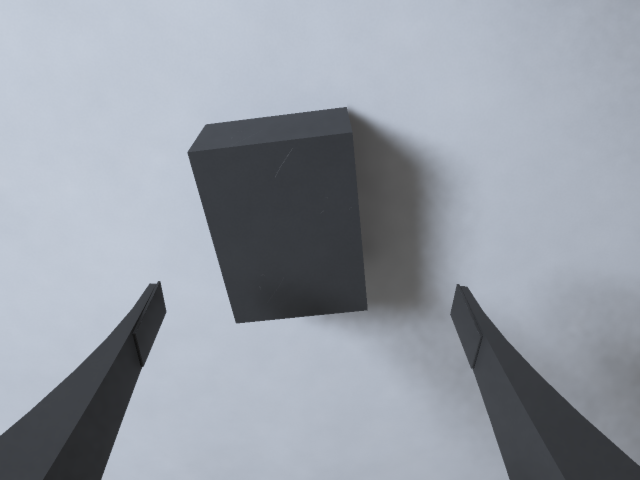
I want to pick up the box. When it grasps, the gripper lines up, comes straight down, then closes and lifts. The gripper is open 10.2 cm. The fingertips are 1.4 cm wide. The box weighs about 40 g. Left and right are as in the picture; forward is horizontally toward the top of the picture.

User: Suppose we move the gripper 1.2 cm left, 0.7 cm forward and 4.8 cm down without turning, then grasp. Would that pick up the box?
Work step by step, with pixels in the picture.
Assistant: Open fingertips: (165, 213) and (400, 216)
Their height above the table: 1.4 cm
Way in: clear.
The fingers overlap it by 1.9 cm from their tips.
Width at the pads: 6.1 cm
Once gripped, the pads press on it about 5° from head-on.
Weight: about 40 g
Center of mass: (288, 219), 0.1 cm horizontally from the middle of where it's gripped
The pads can hold that.
Answer: Yes

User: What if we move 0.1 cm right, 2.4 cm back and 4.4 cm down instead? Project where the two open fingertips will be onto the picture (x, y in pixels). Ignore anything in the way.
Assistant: (201, 278) and (422, 280)

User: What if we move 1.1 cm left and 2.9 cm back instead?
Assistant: (148, 357) and (413, 358)

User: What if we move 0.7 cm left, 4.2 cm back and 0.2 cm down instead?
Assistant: (166, 378) and (419, 379)

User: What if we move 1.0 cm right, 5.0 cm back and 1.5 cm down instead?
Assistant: (216, 366) and (449, 368)

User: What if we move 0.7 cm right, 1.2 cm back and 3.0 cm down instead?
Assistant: (206, 274) and (447, 277)

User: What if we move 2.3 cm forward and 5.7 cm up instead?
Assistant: (71, 376) and (536, 379)

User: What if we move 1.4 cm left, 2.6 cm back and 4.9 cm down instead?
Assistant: (171, 275) and (388, 277)

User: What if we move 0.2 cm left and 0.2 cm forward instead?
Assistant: (155, 291) and (447, 293)
